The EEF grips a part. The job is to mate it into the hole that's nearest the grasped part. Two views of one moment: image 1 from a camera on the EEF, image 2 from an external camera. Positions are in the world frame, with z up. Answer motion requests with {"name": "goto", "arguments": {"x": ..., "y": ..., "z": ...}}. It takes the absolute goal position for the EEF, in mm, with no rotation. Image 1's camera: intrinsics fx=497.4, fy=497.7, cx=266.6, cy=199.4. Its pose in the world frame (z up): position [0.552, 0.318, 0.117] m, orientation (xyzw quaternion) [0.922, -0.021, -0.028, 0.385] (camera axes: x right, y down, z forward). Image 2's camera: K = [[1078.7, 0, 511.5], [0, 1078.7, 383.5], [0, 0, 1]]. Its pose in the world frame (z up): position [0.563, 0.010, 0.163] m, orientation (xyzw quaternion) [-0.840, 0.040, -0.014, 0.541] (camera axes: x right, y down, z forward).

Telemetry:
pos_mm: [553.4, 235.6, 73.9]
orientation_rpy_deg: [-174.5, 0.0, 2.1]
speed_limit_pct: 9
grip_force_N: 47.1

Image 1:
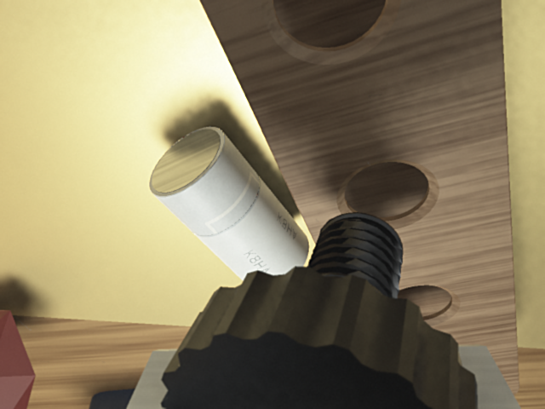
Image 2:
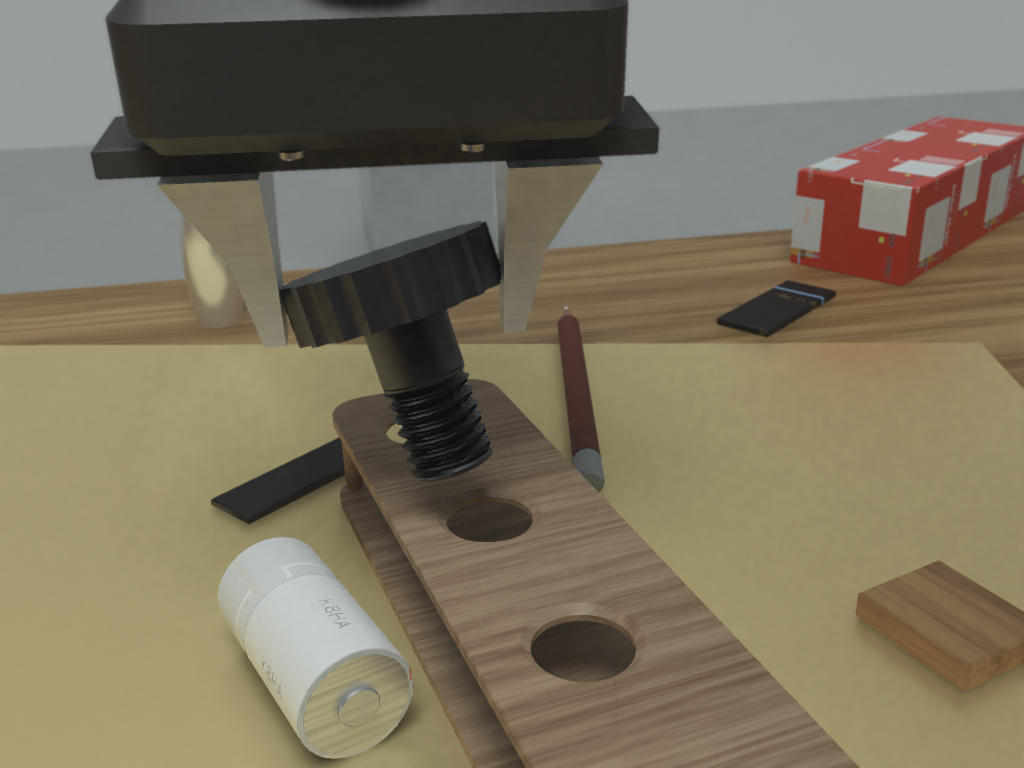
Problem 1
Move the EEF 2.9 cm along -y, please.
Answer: {"name": "goto", "arguments": {"x": 553.4, "y": 206.6, "z": 73.9}}
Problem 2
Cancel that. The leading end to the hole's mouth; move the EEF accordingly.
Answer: {"name": "goto", "arguments": {"x": 561.2, "y": 236.9, "z": 59.6}}
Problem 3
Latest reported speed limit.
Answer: 9%
